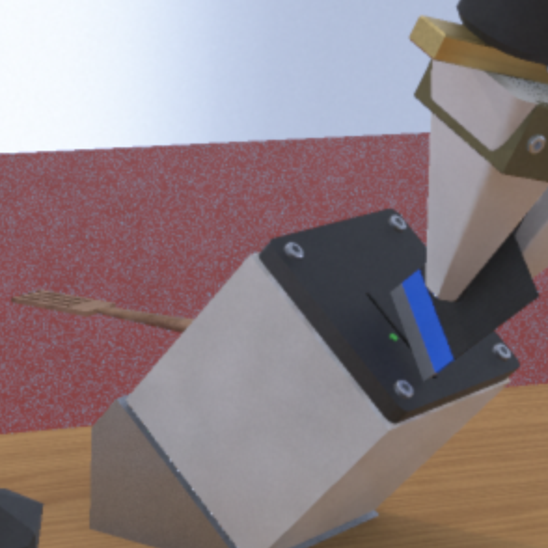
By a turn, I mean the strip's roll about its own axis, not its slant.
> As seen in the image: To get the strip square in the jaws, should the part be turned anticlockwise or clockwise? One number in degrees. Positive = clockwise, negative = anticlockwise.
-1
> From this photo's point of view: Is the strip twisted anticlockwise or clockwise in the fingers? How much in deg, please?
clockwise, 1°
